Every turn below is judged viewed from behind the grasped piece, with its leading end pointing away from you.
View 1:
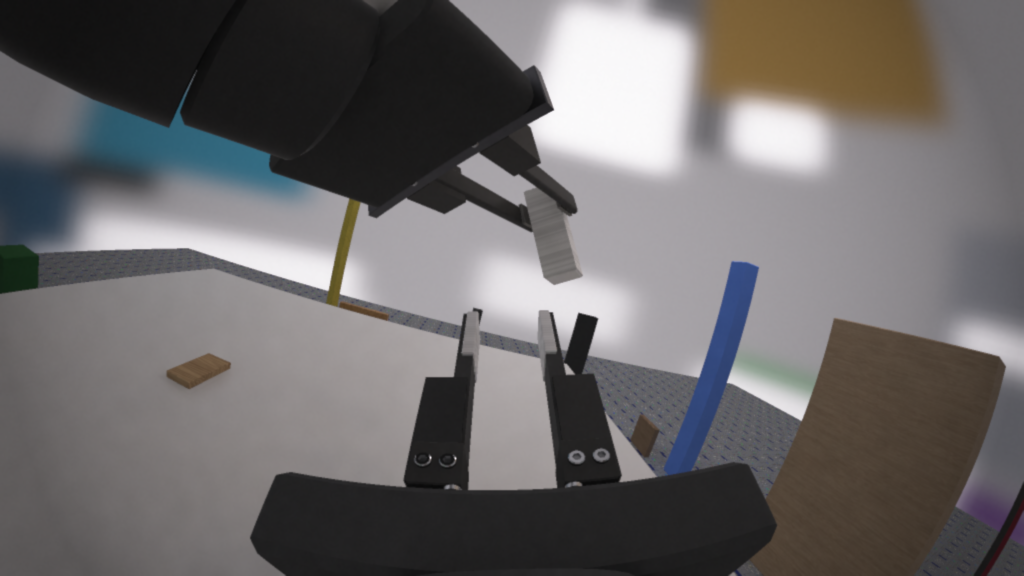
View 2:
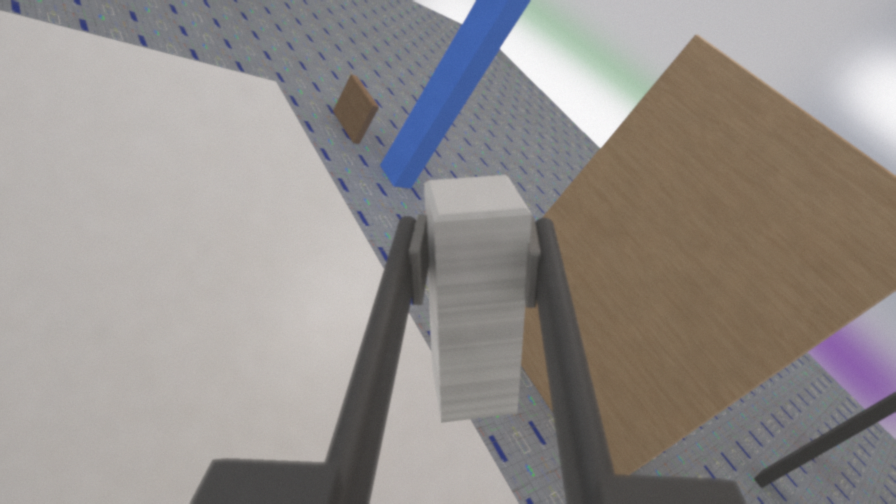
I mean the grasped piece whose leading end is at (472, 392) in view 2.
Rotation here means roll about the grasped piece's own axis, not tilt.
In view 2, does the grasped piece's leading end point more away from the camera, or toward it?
away
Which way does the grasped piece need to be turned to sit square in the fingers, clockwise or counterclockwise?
clockwise
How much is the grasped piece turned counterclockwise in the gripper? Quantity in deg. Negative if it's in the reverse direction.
12
